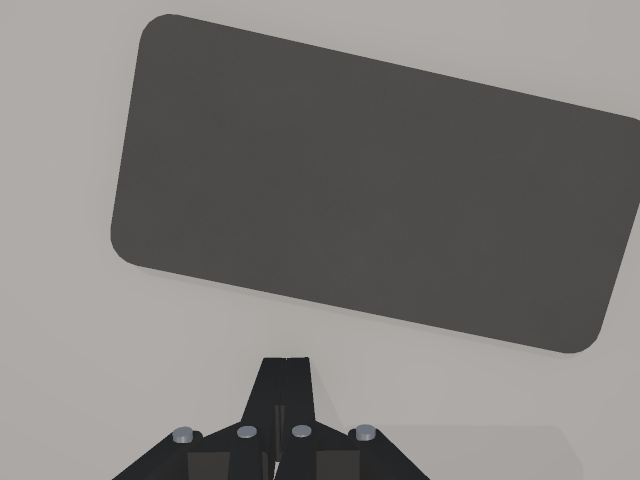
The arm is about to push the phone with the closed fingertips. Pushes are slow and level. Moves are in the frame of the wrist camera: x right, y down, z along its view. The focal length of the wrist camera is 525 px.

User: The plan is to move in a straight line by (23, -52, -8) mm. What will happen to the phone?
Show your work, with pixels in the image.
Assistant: The push goes from (286, 381) to (358, 224).
In the image, it goes mostly up.
The center of mass is at (378, 191).
The push's line passes through the center of mass.
Pushing up, through the center of mass, slides it with almost no turn.
Answer: It slides along with almost no turn.

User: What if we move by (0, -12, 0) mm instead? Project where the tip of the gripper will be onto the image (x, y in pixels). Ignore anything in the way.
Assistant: (286, 344)
